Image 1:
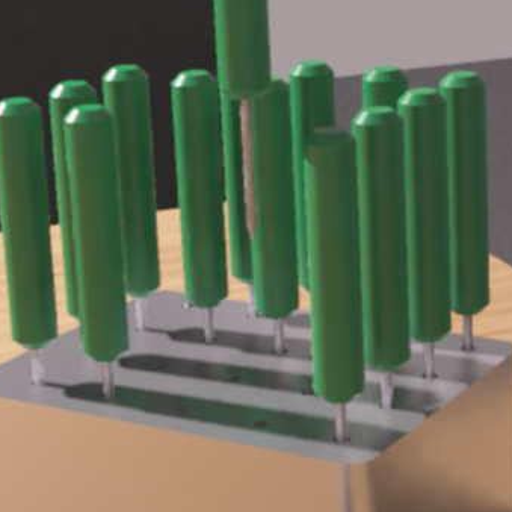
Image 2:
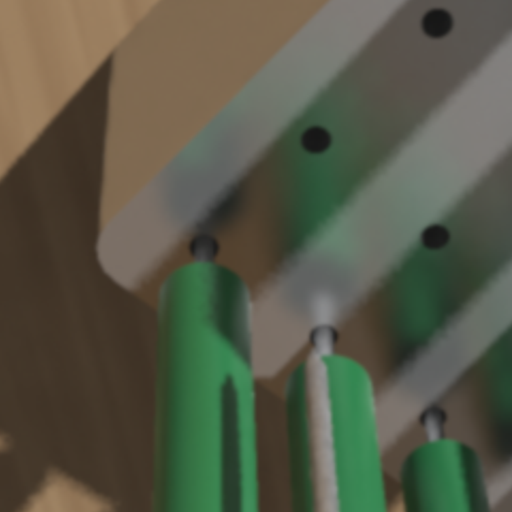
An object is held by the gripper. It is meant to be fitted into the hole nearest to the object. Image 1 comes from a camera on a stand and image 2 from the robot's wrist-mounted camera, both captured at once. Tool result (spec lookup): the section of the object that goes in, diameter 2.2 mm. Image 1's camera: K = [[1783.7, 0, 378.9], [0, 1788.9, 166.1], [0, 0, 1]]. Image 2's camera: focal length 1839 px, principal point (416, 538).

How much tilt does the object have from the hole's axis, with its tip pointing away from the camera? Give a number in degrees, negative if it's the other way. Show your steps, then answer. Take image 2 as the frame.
Tip at (313, 349)
20 mm back along its center line: (323, 483)
If it were straight, that would be at (323, 483)
The difference has a component of 0.0 px farther from the camera
At about 8.68 px/mm, that's 0.0 / 8.68 = 0.0 mm
Its tail end leans asin(0.0 / 20) = 0° that way
=> 0

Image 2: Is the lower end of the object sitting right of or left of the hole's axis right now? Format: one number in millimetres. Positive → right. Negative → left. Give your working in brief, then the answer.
Tip at (313, 349), hole at (316, 140)
Gap along the axis ≈ 39.2 mm
Pushed straight in, it lands at (297, 141)
Its miss has a component of 19.1 px left
Scale that way ≈ 8.96 px/mm
Offset = 19.1 / 8.96 = 2.1 mm
=> -2.1
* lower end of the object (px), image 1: (253, 240)
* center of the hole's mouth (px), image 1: (260, 424)
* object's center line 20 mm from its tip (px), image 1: (248, 141)
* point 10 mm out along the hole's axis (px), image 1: (258, 377)
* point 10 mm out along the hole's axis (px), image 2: (320, 187)
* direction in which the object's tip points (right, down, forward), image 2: [-0.09, -0.67, 0.74]
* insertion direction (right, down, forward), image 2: [-0.09, -0.67, 0.74]
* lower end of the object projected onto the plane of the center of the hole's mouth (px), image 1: (263, 427)

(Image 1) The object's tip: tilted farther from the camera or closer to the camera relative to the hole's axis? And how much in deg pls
0 degrees

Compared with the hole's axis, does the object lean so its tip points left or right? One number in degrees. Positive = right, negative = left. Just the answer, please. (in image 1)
0

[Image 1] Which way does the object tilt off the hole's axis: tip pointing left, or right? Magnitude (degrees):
0 degrees
